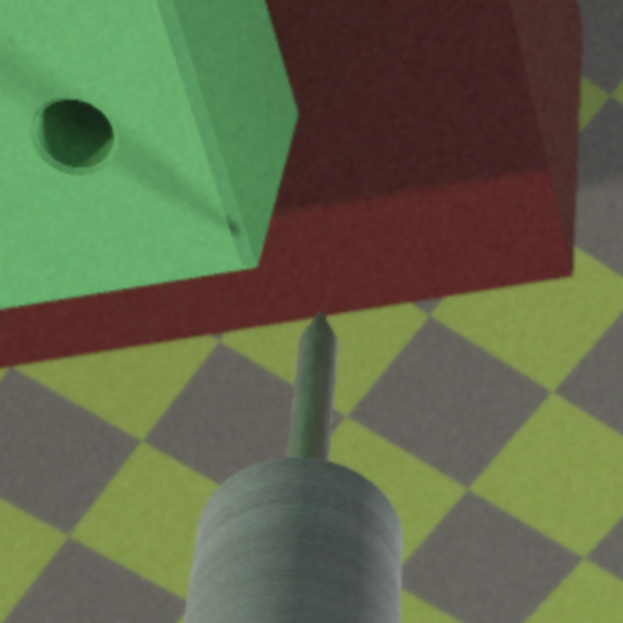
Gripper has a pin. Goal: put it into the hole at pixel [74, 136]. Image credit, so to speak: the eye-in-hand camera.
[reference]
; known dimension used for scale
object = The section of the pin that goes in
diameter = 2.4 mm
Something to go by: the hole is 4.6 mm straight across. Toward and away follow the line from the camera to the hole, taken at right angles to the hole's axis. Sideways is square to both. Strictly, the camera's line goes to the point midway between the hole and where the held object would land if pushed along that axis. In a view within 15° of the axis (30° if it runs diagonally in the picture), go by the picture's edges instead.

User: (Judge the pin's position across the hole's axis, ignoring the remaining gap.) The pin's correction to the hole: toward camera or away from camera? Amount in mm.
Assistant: Toward camera, 5.2 mm.
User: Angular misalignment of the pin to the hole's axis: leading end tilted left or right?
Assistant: left
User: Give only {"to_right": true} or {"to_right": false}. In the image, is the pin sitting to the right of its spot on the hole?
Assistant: {"to_right": true}
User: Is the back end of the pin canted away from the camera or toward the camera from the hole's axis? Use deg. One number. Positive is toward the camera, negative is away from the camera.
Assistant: 1.4
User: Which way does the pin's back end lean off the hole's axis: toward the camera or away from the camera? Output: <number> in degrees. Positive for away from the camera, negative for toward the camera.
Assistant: -1.4
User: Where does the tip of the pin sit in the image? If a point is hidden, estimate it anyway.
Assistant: (321, 313)
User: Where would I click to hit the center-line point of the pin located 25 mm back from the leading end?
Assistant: (299, 550)
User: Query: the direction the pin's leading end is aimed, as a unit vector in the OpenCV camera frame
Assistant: [-0.10, -0.55, 0.83]
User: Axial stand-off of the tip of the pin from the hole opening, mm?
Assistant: 2.5 mm
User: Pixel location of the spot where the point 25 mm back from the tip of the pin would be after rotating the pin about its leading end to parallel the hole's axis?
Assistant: (270, 552)
